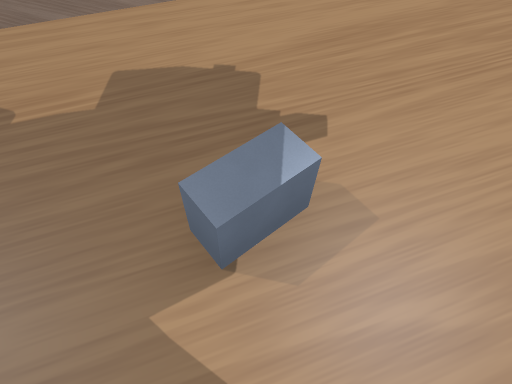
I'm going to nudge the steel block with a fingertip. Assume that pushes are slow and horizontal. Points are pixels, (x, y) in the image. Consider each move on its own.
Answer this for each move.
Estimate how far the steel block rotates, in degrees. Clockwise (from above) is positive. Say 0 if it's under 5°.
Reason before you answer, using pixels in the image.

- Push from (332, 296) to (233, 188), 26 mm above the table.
Center of mass: (251, 196)
Looking along the push, its line passes 6 mm left of the center of mass.
Pushing on the left turns it clockwise.
Answer: 44

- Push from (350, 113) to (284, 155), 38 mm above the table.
Center of mass: (251, 196)
The line of the push goes through the center of mass.
That leaves almost no lever to turn it.
Answer: 0

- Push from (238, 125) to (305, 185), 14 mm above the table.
Center of mass: (251, 196)
Looking along the push, its line passes 30 mm left of the center of mass.
Pushing on the left turns it clockwise.
Answer: 40

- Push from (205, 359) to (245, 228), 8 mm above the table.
Center of mass: (251, 196)
The line of the push goes through the center of mass.
The fingertip meets that side 53° from head-on, so it slides along it, and the force ends up left of the center of mass.
That turns it clockwise.
Answer: 11
